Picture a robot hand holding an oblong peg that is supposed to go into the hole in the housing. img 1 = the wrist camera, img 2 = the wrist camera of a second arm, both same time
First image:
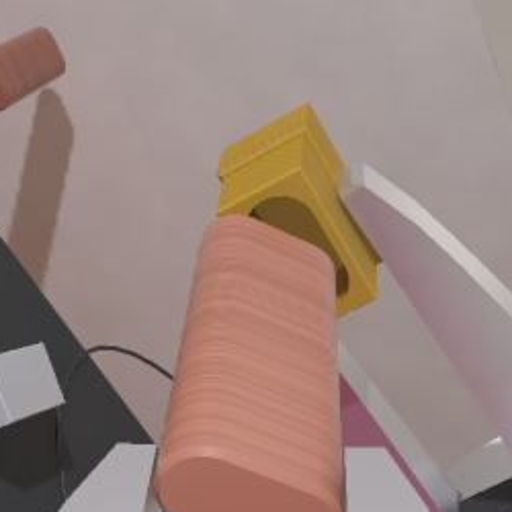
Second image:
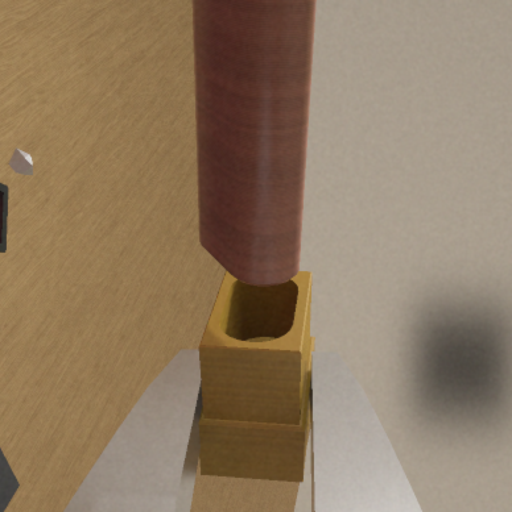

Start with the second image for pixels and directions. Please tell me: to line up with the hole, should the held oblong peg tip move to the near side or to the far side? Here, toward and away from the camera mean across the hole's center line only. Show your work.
The second image: tip at (247, 256), hole at (260, 305)
The first image: tip at (268, 261), hole at (298, 257)
Let g be the gap along the axis, d the offset away from the second image's camera, and s the offset to the right in the second image
s ≈ -3.0 mm
In the second image it looks 12.1 mm out along the axis: 0.86 g + 0.51 d + 0.01 s = 12.1
In the first image it looks 1.5 mm out along the axis: 0.44 g - 0.66 d - 0.61 s = 1.5
Solving: g = 9.9 mm, d = 7.1 mm
Final answer: near side

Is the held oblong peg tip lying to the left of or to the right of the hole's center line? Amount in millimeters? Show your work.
Tip at (247, 256), hole at (260, 305)
Gap along the axis ≈ 9.8 mm
Pushed straight in, it lands at (248, 291)
Its miss has a component of 11.7 px left
Scale that way ≈ 3.93 px/mm
Offset = 11.7 / 3.93 = 3.0 mm
Final answer: 3.0 mm left

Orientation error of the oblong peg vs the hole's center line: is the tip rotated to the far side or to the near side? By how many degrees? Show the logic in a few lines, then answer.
If it were straight, the oblong peg would be seen about 63° from end-on
It's seen about 63° from end-on
Its tail end leans 63 - 63 = 0°
Final answer: 0°

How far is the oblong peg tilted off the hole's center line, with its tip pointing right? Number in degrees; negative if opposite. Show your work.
Tip at (247, 256)
50 mm back along its center line: (250, 42)
If it were straight, that would be at (243, 41)
The difference has a component of 7.9 px right
At about 4.78 px/mm, that's 7.9 / 4.78 = 1.7 mm
Its tail end leans asin(1.7 / 50) = 2° that way, so its tip points left
Final answer: -2

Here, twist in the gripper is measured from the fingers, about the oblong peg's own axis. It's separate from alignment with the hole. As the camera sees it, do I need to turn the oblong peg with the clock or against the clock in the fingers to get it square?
against

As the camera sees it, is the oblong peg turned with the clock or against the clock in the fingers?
with

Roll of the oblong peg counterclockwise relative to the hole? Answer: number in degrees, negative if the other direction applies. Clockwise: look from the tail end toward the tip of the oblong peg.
+35
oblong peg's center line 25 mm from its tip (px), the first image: (264, 311)
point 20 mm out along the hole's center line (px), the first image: (294, 296)
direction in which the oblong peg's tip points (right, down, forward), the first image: [0.02, -0.61, 0.79]
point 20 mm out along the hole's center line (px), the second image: (259, 231)
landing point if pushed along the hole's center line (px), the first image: (270, 242)

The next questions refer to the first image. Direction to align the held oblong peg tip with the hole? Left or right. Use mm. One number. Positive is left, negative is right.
-7.1

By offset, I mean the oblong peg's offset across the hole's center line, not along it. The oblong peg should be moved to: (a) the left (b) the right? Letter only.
b

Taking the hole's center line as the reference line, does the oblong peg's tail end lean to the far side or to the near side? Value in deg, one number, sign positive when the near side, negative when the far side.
+1

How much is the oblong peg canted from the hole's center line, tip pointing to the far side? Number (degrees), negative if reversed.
+1
